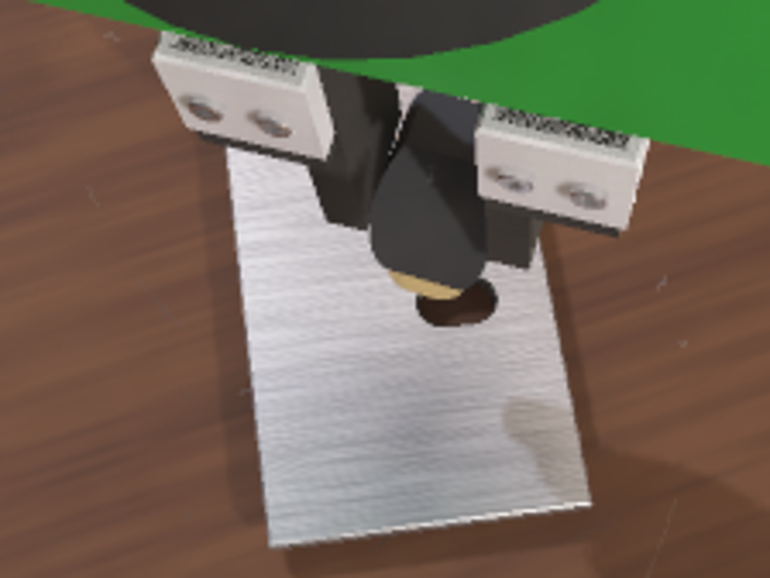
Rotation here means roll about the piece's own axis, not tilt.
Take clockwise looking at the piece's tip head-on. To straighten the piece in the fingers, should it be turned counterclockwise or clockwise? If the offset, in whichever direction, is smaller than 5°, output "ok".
ok
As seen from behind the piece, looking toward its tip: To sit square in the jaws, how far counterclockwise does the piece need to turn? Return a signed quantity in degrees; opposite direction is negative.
-0.9
